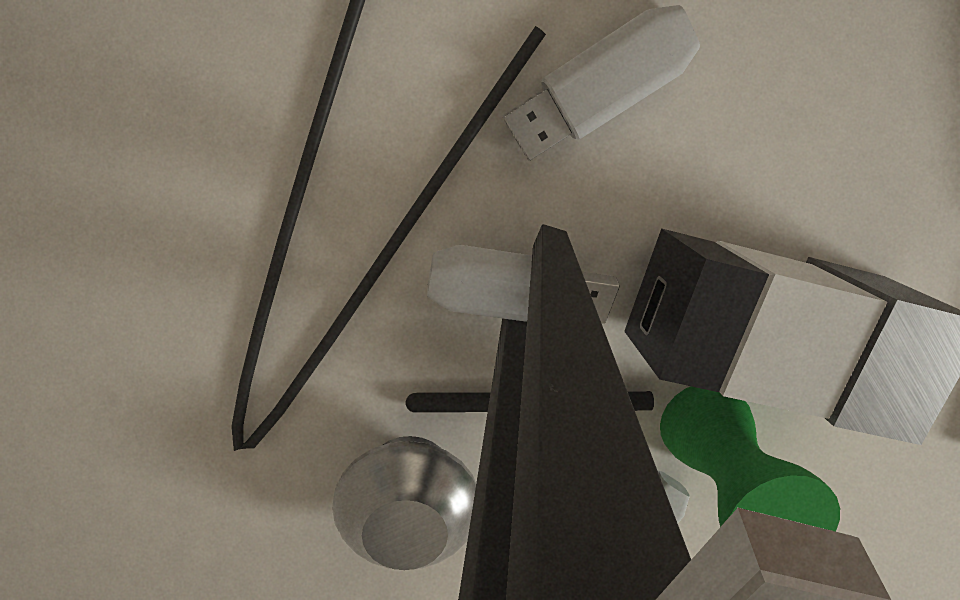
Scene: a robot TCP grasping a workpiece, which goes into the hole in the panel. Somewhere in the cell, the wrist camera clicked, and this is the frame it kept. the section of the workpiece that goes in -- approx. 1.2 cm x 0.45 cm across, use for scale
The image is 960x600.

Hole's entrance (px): [652, 305]
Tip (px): [610, 300]
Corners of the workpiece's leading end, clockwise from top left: [616, 276], [620, 286], [605, 324], [601, 313]
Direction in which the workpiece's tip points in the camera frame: [0.98, 0.14, 0.14]
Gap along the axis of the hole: 8.9 mm
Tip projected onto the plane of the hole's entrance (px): [643, 308]

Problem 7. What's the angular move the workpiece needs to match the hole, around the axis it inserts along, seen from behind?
16 degrees counterclockwise

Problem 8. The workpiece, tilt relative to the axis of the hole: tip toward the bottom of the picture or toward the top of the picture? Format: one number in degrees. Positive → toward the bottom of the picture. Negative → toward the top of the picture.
-5

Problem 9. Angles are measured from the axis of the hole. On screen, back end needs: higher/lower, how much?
Higher, 5°

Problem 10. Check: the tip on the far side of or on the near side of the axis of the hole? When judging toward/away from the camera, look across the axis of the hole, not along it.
Far side
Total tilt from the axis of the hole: 5 degrees
